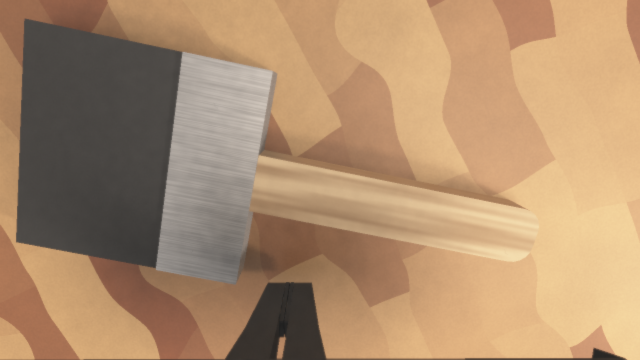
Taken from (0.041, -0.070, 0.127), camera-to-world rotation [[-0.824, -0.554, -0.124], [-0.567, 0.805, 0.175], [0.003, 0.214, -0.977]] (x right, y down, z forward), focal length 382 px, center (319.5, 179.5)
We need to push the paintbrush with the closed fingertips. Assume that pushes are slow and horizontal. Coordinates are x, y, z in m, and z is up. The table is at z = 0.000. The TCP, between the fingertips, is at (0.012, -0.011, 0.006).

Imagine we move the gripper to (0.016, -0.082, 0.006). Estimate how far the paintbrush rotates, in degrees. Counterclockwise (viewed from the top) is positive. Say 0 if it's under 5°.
29
